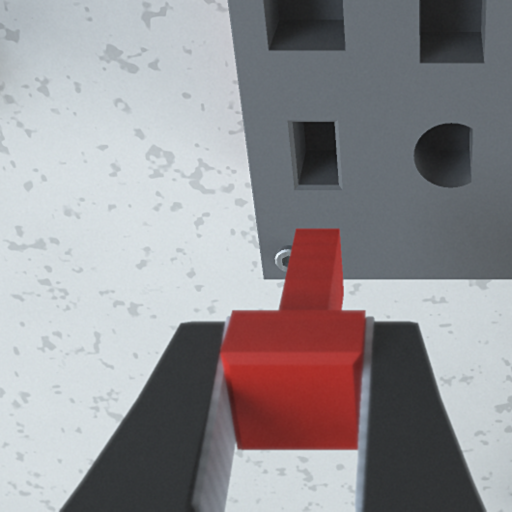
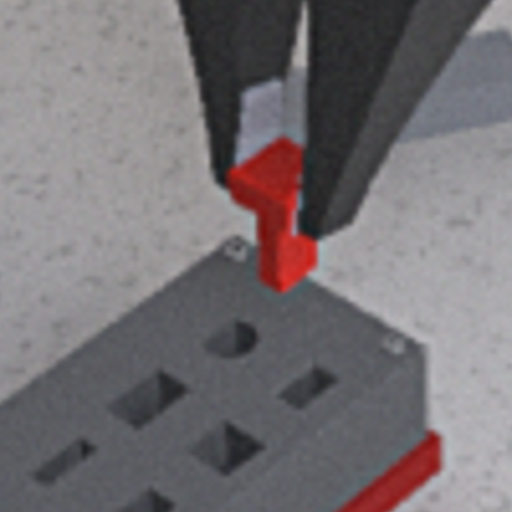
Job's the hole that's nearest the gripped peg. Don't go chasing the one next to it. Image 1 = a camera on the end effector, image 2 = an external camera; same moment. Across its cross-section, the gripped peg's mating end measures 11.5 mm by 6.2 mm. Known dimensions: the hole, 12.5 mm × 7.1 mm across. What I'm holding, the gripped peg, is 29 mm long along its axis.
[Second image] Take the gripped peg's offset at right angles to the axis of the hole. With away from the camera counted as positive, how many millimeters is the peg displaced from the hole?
2.7 mm
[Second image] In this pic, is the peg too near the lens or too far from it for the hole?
Too far
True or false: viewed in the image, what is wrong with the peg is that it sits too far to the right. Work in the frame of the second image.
False
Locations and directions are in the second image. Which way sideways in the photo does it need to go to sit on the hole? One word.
right
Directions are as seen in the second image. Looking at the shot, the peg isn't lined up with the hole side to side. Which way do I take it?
Right
